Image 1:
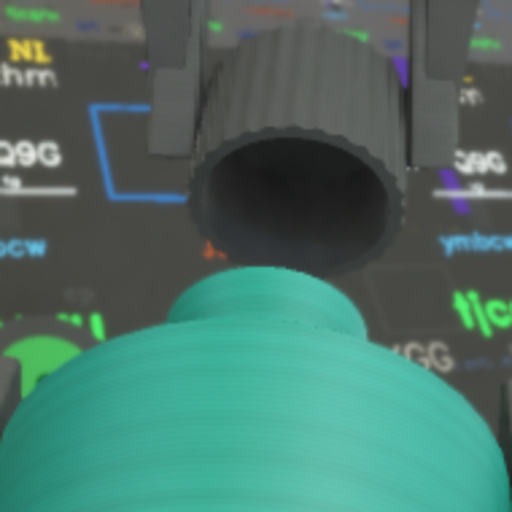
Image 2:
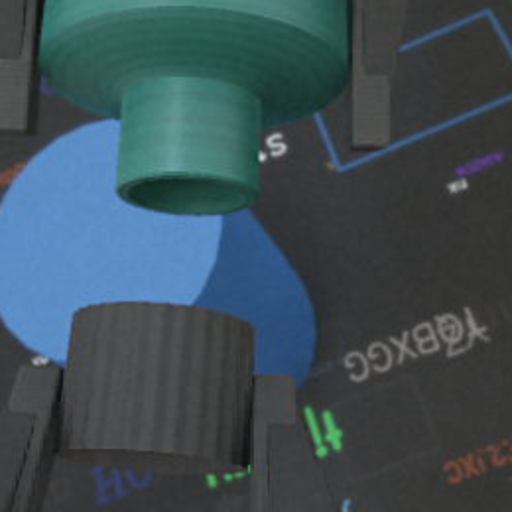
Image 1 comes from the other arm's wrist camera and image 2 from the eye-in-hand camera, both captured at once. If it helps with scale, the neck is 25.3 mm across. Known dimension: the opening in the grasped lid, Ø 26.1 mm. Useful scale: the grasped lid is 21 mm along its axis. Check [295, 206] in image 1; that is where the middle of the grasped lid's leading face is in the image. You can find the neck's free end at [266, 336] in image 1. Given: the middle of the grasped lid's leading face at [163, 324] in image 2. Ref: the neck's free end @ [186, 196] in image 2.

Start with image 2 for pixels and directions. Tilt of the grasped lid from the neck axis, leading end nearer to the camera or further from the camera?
further
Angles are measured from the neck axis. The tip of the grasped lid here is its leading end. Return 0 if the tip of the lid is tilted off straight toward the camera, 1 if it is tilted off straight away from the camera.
1
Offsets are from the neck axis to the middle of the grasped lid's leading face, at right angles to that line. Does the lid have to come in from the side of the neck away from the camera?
No
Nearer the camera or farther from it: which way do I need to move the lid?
Farther from it.
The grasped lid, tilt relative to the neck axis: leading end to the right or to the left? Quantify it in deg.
right, 2°
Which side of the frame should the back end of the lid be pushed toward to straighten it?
Right
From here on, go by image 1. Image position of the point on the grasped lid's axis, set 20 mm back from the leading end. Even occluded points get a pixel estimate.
[306, 108]
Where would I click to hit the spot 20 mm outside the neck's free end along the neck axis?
[275, 222]
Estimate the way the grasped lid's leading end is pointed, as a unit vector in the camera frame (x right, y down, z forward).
[-0.07, 0.57, -0.82]
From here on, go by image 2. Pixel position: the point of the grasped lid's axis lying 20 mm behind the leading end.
[151, 454]
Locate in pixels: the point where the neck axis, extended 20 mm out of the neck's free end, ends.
[180, 313]
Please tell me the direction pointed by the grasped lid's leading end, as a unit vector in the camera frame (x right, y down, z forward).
[0.07, -0.88, 0.47]
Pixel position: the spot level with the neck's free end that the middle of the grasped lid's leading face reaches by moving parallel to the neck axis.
[171, 194]
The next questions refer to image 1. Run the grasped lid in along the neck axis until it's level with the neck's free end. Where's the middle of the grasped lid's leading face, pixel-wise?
[286, 331]
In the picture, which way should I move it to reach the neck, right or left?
left
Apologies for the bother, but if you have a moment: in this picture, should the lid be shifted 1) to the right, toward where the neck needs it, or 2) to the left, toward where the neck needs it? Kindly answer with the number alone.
2
